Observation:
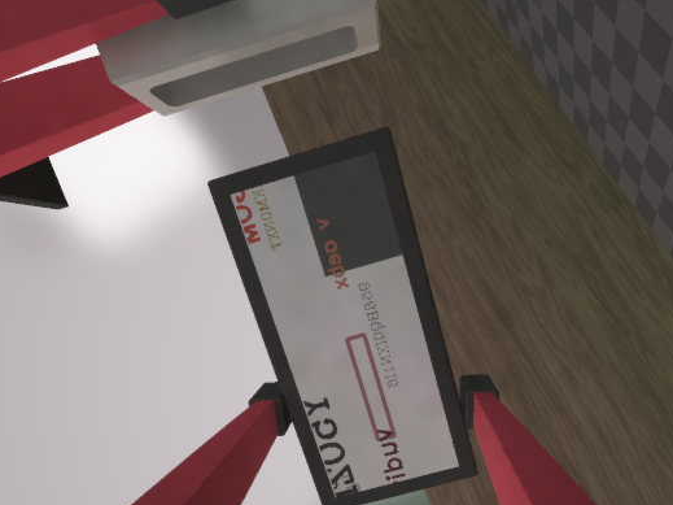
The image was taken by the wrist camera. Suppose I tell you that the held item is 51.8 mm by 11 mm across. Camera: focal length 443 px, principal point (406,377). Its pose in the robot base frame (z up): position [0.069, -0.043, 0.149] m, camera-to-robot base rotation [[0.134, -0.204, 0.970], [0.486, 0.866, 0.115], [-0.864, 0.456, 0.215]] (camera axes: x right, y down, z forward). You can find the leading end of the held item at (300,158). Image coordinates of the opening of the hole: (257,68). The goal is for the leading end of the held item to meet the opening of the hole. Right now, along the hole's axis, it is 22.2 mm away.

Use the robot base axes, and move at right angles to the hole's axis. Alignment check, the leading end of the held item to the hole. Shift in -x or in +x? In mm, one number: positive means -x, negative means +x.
+4.0
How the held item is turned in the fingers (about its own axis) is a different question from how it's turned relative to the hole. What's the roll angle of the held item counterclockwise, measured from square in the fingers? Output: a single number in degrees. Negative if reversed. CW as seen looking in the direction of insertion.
+1
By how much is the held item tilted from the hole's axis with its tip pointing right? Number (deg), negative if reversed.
0
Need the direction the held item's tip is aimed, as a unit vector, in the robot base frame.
[-0.07, -0.97, -0.25]
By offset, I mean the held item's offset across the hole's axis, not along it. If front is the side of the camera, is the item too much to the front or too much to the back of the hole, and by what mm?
Too much to the back, 3.0 mm.
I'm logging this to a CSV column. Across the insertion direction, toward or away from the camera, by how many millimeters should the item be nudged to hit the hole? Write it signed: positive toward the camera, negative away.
3.0
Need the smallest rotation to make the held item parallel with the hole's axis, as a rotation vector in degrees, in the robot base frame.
[0, 0, 0]
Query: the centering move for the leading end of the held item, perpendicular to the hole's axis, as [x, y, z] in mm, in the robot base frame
[-4.0, -0.5, 3.0]
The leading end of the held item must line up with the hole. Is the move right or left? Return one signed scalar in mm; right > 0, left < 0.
-4.0
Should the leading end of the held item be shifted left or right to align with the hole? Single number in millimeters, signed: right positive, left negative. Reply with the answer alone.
-4.0
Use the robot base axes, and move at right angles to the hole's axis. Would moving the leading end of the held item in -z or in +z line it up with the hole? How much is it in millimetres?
3.0 mm +z
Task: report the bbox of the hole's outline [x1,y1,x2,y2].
[145, 23, 359, 108]
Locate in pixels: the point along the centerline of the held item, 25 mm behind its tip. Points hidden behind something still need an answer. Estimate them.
(328,248)
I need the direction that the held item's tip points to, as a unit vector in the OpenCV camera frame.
[-0.27, -0.93, -0.24]
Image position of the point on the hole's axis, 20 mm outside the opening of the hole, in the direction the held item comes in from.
(282,150)
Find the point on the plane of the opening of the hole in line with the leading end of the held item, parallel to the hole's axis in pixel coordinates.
(273,71)
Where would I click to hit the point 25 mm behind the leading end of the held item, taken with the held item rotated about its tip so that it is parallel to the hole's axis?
(328,248)
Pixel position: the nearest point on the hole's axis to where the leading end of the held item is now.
(285,158)
